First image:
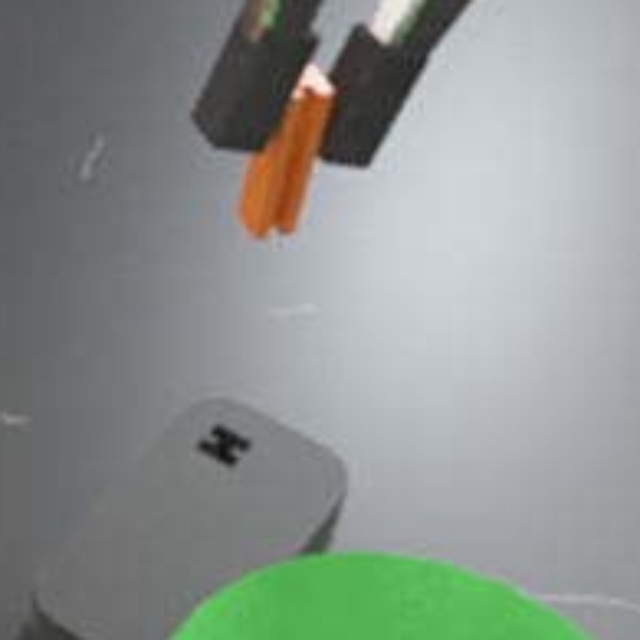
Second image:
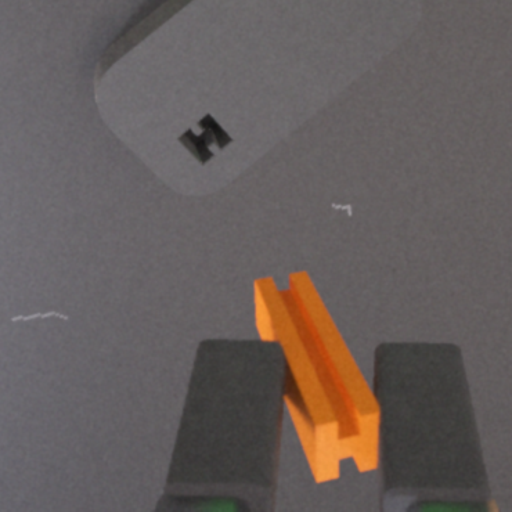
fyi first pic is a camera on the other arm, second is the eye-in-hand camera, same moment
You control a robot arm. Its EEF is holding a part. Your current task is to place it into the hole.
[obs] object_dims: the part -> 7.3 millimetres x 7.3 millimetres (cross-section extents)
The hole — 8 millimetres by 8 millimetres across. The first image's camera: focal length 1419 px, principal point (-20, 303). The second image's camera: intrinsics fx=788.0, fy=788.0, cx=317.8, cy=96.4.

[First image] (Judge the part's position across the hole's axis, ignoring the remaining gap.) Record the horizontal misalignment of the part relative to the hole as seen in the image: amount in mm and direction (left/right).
0.7 mm left
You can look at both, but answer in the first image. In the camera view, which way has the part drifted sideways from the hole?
To the left
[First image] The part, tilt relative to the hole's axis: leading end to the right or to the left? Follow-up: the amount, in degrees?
left, 2°
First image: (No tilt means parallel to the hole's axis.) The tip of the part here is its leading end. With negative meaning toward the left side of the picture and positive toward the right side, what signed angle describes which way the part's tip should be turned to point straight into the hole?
+2°
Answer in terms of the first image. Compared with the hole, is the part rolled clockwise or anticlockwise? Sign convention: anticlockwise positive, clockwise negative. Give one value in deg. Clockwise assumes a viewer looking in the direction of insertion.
-35
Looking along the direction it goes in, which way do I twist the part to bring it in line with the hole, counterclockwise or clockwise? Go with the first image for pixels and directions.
Twist it 35° counterclockwise.
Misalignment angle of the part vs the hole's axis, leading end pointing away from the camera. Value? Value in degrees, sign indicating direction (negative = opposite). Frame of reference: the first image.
2
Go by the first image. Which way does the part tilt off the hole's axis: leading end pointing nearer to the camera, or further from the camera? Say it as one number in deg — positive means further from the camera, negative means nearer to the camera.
2
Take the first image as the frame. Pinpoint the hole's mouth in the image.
(224, 445)
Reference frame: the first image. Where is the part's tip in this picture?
(264, 223)
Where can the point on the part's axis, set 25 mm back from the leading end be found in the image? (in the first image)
(295, 103)
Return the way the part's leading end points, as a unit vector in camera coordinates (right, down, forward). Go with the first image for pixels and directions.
[-0.05, 0.71, 0.71]
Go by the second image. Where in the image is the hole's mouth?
(206, 139)
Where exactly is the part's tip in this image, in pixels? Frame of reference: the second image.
(281, 298)
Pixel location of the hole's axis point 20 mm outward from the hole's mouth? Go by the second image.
(225, 183)
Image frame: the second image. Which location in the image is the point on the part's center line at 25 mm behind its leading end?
(336, 419)
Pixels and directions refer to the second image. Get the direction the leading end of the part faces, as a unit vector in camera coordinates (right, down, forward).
[-0.29, -0.30, 0.91]
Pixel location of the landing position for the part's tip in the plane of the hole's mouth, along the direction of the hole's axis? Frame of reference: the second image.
(208, 140)
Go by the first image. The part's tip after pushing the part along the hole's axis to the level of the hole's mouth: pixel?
(221, 444)
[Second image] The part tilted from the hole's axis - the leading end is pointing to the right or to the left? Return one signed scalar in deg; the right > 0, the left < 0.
0
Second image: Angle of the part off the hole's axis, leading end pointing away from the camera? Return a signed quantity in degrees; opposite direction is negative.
3
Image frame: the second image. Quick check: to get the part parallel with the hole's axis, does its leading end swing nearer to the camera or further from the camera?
nearer
